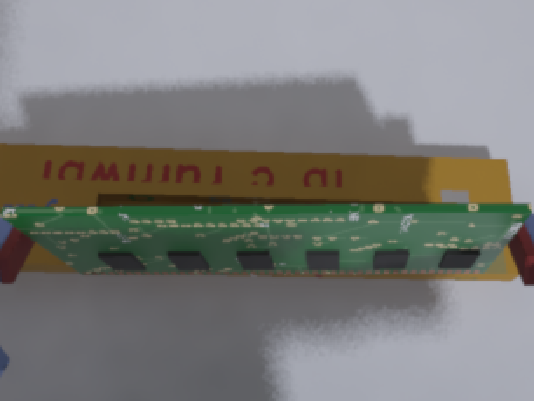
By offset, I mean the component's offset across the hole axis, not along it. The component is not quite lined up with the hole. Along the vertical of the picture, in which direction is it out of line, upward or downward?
Downward
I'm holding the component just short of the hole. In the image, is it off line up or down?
down
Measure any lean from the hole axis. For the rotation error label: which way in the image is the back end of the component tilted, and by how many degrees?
Left, 7.1°
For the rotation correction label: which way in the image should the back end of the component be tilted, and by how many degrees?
Right, 7.1°
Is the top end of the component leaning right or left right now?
Left
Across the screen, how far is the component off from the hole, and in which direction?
1 mm to the left
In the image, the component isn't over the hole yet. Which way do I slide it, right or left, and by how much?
Right, 1 mm
